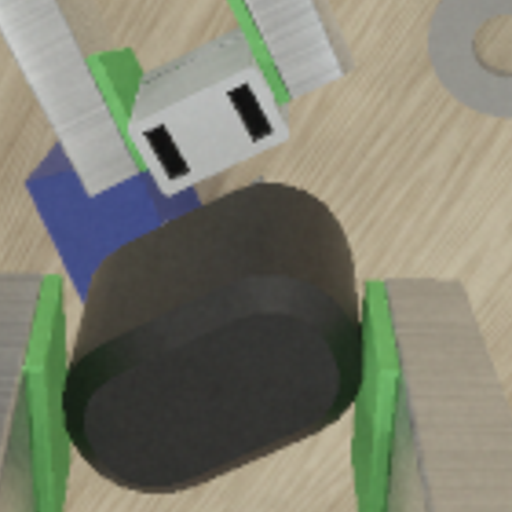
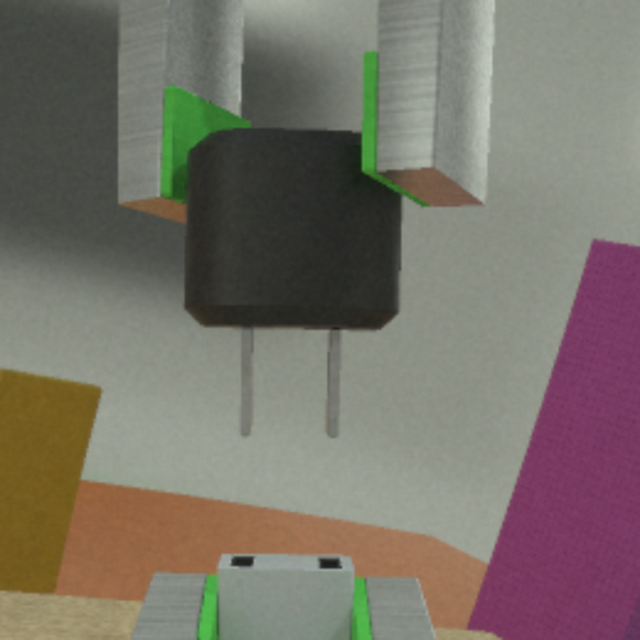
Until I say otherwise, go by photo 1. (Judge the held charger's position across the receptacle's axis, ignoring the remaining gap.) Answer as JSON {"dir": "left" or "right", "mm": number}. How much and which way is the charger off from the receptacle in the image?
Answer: {"dir": "right", "mm": 3.0}

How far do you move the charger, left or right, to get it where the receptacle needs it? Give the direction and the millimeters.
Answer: 3.0 mm left

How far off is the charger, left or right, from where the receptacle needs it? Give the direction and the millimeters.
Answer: 3.0 mm right

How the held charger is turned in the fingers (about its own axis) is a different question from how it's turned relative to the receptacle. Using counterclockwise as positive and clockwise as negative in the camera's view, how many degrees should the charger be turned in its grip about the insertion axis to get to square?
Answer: -29.5°

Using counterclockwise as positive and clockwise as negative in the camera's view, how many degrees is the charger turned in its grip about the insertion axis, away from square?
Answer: +29.5°

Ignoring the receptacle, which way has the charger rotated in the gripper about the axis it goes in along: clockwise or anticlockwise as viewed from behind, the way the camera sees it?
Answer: anticlockwise

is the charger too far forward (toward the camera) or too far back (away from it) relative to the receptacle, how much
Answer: too far back, 4.7 mm

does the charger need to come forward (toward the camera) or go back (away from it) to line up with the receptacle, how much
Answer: forward, 4.7 mm
